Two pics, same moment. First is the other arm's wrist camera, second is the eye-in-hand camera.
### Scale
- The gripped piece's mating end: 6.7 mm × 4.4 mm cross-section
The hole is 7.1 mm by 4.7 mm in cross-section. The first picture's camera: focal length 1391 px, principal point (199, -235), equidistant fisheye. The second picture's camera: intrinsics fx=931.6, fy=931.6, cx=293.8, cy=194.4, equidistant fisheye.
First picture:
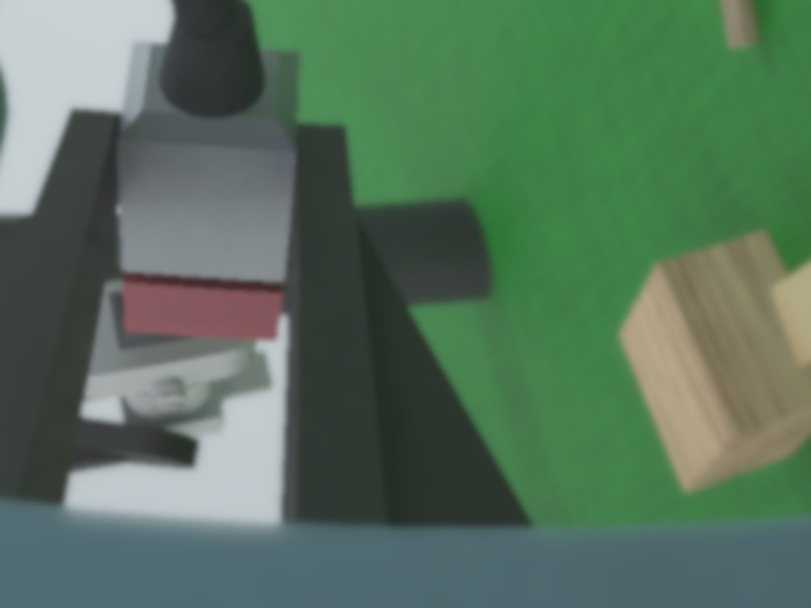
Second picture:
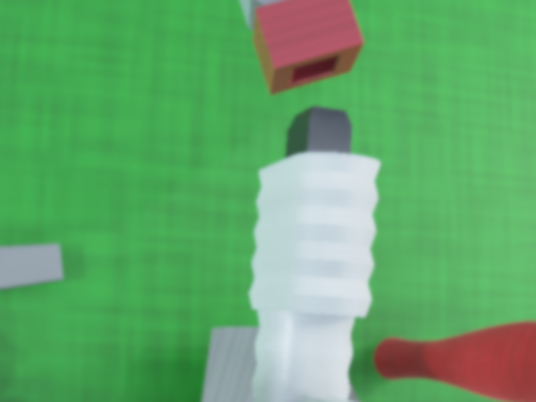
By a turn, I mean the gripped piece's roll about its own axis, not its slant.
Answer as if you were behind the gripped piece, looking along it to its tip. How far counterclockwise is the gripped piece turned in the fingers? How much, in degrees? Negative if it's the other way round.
-22

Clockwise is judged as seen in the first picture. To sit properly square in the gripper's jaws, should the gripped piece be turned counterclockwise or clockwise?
clockwise
